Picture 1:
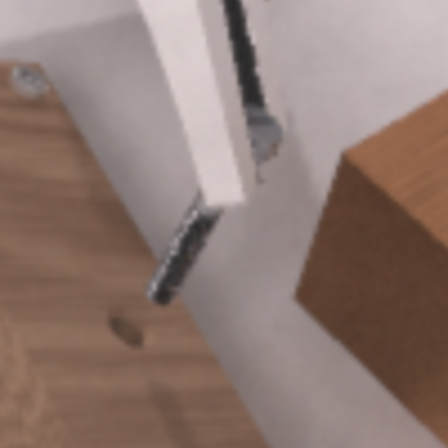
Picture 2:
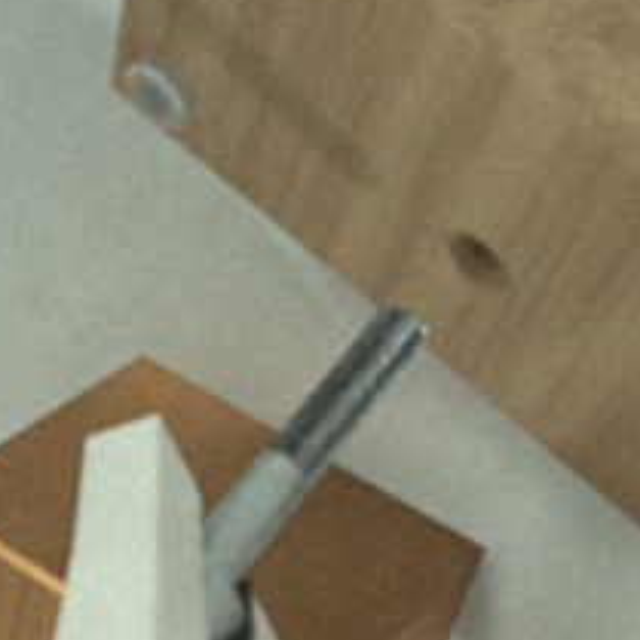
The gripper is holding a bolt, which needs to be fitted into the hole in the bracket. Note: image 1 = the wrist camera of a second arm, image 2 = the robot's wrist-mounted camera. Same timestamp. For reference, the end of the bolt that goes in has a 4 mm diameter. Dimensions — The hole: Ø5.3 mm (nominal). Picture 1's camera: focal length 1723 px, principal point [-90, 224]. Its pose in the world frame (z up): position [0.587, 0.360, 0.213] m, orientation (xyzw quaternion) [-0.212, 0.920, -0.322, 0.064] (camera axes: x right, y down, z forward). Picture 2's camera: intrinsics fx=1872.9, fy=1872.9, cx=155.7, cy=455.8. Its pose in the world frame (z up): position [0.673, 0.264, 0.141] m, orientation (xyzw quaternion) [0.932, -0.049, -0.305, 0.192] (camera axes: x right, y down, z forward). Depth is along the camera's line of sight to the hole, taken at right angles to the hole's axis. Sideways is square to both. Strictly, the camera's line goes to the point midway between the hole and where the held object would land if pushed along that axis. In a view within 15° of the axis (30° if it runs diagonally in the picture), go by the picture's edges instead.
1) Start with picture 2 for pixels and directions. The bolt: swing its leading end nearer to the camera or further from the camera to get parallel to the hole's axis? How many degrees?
5.4° nearer
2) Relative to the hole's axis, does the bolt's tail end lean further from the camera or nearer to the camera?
nearer
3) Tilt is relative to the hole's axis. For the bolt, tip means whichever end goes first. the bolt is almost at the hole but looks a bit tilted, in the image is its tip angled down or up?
its tip is angled up.
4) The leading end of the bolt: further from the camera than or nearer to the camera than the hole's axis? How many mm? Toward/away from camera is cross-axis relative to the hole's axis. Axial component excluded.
0.3 mm nearer
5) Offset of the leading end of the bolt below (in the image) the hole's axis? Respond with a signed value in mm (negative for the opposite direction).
-0.6
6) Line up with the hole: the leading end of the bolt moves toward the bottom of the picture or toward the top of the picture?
down
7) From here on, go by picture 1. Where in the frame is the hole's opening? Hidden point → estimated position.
[130, 327]
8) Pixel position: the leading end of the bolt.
[158, 296]
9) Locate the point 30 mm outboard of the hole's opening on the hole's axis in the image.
[256, 169]
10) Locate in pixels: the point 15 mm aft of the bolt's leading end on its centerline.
[207, 208]
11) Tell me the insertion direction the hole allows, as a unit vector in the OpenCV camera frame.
[-0.43, 0.68, 0.59]
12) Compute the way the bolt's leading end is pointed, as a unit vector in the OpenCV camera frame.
[-0.33, 0.75, 0.57]
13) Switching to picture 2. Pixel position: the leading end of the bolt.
[404, 324]
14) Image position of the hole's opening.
[471, 270]
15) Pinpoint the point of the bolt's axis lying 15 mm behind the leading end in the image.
[284, 472]
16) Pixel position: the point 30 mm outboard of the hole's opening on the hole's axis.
[186, 553]
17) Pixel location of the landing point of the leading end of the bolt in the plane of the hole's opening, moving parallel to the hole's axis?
[466, 262]
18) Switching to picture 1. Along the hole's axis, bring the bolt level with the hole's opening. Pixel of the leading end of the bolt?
[130, 331]
